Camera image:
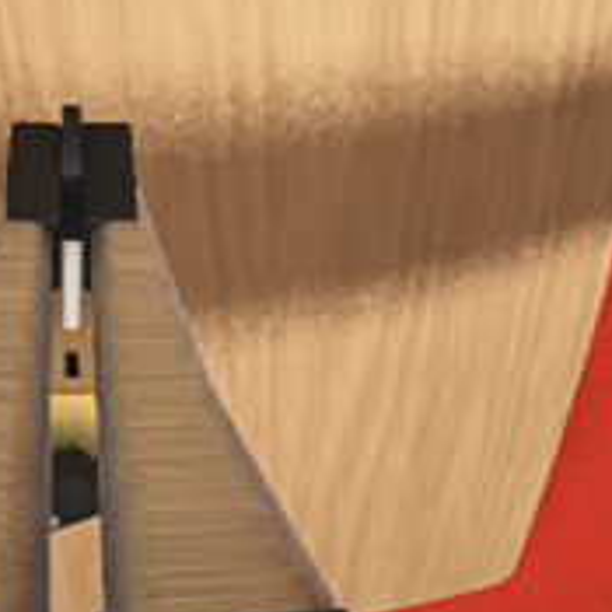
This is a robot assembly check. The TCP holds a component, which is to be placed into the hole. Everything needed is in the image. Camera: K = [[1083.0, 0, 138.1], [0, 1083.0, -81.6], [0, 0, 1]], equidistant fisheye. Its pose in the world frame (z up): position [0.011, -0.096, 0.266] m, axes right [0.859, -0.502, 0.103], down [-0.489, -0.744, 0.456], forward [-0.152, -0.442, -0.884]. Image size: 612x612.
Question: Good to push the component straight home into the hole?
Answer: Yes. It's lined up and straight, so slide it straight in.

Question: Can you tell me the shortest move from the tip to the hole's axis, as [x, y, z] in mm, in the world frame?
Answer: [0.0, 0.0, 0.0]

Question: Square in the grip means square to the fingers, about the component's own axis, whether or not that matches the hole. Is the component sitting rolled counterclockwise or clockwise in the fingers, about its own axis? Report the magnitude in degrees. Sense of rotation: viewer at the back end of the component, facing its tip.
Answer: Unclear from this view: probably between 6 degrees clockwise and 28 degrees counterclockwise. A closer look or another angle would help.

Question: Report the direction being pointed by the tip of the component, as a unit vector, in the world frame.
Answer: [-0.54, -0.84, 0.04]

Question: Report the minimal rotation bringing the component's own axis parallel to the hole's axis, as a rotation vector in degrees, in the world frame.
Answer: [0, 0, 0]
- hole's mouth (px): (72, 365)
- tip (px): (71, 324)
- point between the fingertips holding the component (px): (70, 156)
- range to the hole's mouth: 21.6 cm
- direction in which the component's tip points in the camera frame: [-0.03, 0.91, 0.41]
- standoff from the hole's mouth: 11.6 mm
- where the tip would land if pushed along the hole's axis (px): (72, 365)
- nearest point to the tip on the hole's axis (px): (71, 324)
